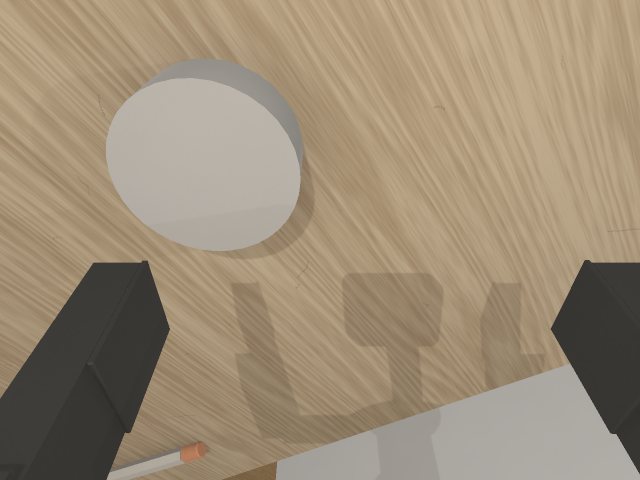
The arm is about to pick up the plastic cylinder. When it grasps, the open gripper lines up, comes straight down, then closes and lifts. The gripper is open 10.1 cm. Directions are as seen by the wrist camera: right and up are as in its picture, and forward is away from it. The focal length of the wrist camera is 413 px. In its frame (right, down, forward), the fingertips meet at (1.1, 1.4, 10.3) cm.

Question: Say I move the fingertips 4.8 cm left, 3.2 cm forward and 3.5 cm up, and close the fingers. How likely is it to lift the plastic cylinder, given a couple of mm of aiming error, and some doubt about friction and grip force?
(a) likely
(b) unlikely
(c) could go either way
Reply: c
